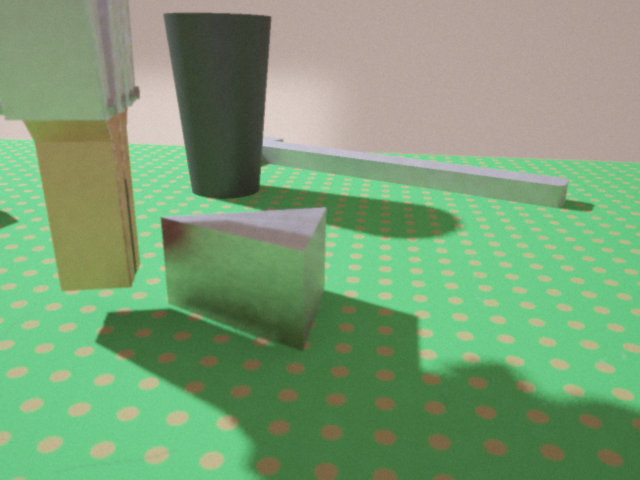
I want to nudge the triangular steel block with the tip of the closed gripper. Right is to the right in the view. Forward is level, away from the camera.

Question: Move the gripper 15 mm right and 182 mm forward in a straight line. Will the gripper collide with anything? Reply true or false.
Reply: true
